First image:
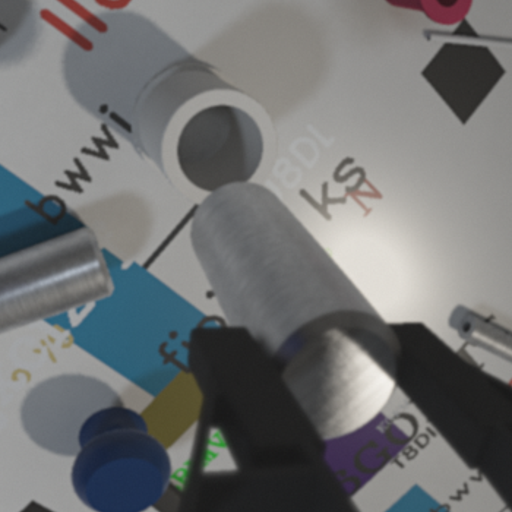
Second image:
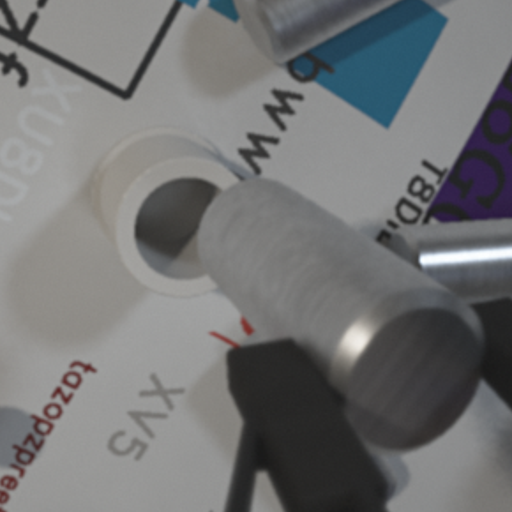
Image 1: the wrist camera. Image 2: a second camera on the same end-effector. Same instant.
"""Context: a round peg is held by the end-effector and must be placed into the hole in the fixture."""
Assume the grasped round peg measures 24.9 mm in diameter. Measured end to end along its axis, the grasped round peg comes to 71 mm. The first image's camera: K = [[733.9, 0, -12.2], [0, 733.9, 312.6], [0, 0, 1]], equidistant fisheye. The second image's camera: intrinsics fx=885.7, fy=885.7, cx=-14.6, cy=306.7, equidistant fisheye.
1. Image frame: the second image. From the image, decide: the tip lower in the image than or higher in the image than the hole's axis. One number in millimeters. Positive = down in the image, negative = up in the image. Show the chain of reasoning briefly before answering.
Tip at (253,235), hole at (186,229)
Gap along the axis ≈ 41.1 mm
Pushed straight in, it lands at (209,189)
Its miss has a component of 40.4 px up in the image
Scale that way ≈ 3.91 px/mm
Offset = 40.4 / 3.91 = 10.3 mm
=> -10.3
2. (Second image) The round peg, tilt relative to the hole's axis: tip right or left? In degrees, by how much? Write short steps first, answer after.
Tip at (253,235)
50 mm back along its center line: (354,324)
If it were straight, that would be at (336,327)
The difference has a component of 17.0 px right
At about 5.92 px/mm, that's 17.0 / 5.92 = 2.9 mm
Its rear end leans asin(2.9 / 50) = 3° that way, so its tip points left
=> Left, 3°
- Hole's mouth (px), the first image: (220,149)
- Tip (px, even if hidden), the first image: (237,227)
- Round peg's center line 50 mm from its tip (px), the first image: (300,323)
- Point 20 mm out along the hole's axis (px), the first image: (241,168)
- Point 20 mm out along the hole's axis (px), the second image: (203,253)
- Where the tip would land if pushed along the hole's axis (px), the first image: (196,179)
